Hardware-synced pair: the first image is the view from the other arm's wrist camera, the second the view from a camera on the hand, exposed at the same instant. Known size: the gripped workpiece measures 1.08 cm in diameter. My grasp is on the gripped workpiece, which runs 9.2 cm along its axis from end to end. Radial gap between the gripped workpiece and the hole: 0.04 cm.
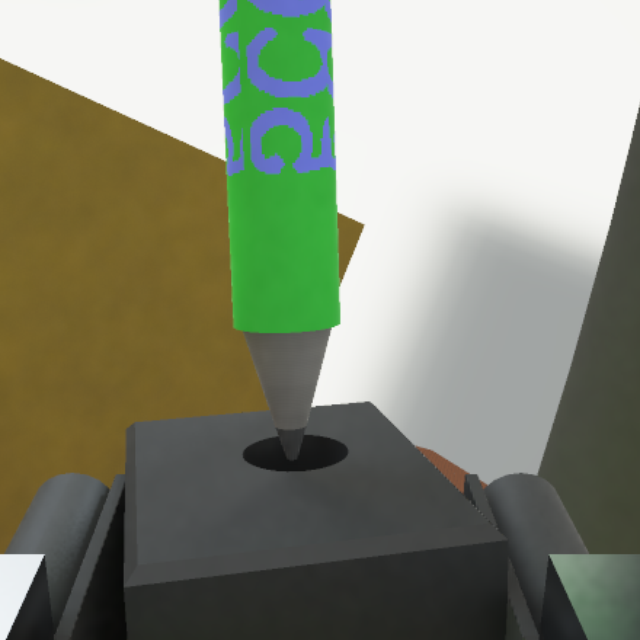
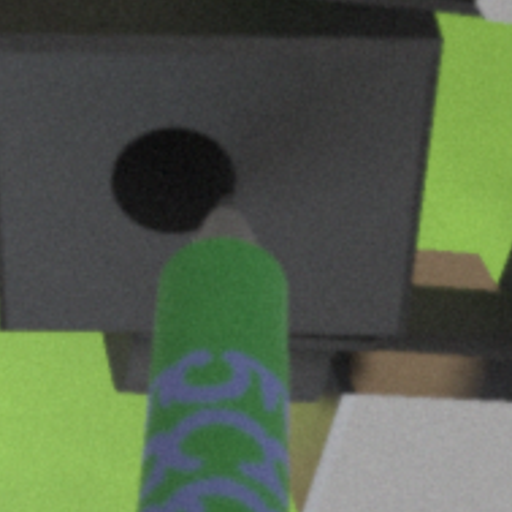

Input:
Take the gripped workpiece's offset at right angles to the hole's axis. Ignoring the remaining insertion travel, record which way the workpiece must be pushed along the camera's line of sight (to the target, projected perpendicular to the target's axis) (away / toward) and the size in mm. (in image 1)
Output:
Away, 5.0 mm

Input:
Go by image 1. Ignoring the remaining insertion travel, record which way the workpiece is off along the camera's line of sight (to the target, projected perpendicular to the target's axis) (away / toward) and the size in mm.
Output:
Toward, 5.0 mm

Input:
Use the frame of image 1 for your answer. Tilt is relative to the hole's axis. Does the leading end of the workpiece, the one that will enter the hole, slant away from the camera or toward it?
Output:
toward

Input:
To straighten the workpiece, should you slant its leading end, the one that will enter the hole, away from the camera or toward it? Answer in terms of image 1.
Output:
away
